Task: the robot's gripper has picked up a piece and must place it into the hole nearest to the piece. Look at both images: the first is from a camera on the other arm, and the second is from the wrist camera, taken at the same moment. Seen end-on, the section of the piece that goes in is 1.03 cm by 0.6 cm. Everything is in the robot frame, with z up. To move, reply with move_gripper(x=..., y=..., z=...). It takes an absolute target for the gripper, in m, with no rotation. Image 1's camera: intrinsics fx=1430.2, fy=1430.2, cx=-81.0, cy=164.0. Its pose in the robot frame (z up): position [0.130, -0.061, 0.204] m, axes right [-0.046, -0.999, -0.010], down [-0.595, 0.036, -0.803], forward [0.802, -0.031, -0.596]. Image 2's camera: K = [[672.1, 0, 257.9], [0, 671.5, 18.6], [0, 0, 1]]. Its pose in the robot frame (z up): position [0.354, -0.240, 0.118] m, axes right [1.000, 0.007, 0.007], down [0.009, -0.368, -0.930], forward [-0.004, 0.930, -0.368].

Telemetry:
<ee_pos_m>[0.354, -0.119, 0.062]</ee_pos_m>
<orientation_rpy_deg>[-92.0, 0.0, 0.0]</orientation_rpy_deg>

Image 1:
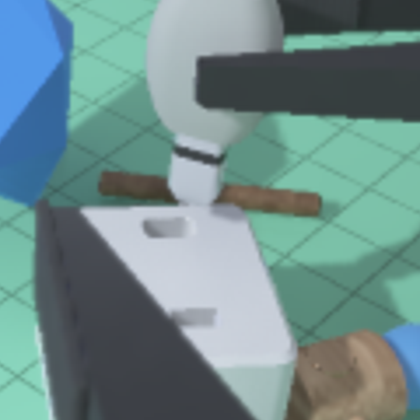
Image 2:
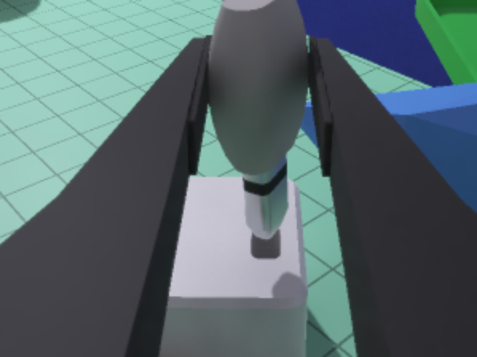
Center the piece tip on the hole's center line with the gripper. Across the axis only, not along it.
move_gripper(x=0.354, y=-0.115, z=0.062)
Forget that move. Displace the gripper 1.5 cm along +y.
move_gripper(x=0.354, y=-0.104, z=0.062)
